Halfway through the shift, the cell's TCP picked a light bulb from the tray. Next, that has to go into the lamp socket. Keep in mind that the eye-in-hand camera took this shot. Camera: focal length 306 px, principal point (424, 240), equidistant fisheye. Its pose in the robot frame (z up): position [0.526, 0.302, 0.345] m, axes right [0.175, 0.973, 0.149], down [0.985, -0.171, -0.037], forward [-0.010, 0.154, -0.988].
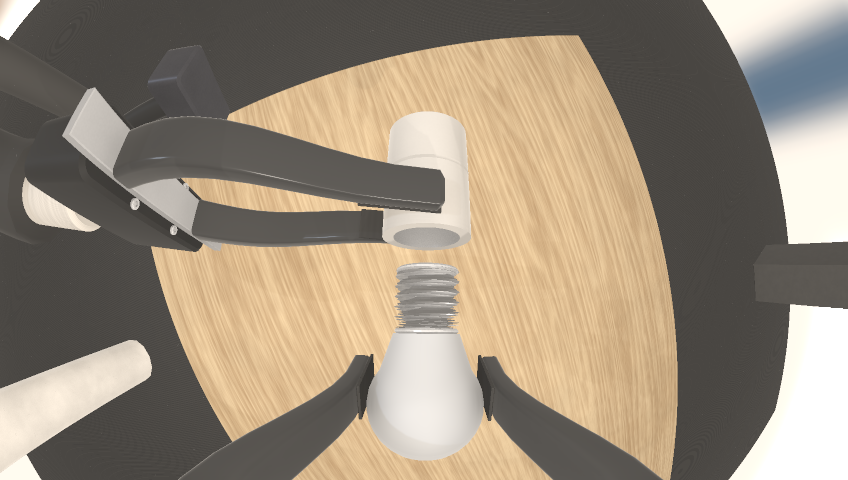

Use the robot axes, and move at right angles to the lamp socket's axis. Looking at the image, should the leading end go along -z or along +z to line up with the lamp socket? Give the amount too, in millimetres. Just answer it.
+z, 3.9 mm
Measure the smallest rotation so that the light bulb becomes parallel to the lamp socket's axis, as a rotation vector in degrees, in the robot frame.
[0, 0, 0]
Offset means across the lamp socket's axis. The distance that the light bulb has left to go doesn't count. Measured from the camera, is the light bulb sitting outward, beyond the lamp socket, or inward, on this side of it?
Outward
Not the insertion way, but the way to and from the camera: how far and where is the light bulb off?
4.2 mm too far from the camera
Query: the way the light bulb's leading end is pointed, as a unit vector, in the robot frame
[-0.94, 0.23, -0.26]
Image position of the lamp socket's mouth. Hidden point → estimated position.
(426, 238)
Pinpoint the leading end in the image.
(427, 269)
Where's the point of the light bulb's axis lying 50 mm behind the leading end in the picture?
(425, 393)
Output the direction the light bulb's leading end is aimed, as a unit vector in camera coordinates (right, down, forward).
[0.02, -0.95, 0.30]
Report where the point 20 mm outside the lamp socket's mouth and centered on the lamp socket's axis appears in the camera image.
(426, 288)
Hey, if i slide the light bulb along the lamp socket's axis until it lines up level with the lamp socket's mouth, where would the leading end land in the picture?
(427, 241)
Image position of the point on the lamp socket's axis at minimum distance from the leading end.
(426, 267)
